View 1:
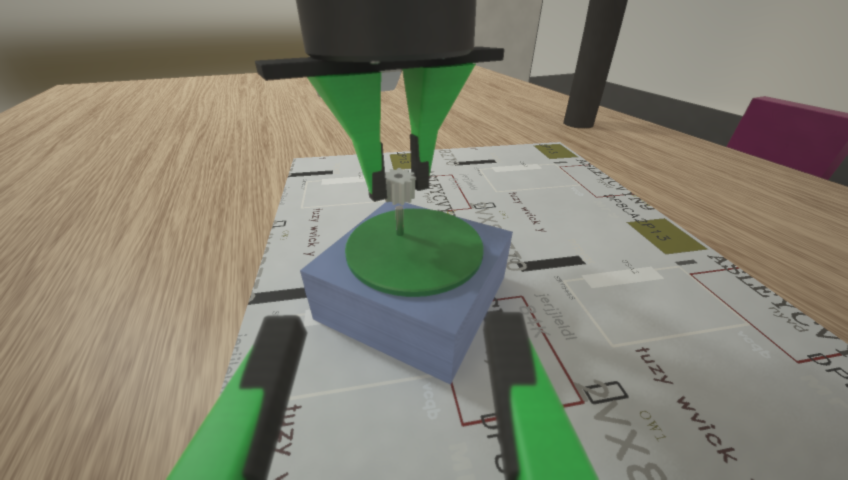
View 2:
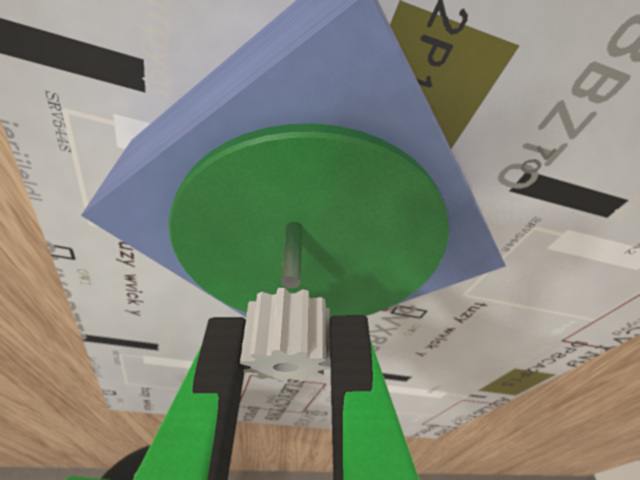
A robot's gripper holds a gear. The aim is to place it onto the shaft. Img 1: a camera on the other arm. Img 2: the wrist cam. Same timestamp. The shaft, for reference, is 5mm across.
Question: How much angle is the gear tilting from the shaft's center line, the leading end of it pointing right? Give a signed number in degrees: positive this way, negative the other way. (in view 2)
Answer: -0.3

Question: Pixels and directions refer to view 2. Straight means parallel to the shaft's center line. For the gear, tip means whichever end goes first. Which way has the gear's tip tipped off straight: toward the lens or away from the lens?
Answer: Toward the lens, by 4.0°.
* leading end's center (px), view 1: [398, 196]
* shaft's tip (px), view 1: [399, 207]
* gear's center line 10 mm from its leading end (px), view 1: [398, 182]
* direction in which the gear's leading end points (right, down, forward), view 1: [-0.04, 0.77, 0.63]
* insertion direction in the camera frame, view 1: [-0.01, 0.81, 0.58]
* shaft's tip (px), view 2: [290, 282]
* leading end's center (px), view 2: [288, 309]
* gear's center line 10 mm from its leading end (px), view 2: [286, 348]
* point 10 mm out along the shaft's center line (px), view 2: [288, 315]
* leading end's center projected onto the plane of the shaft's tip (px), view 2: [290, 282]
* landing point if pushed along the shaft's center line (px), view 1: [399, 207]
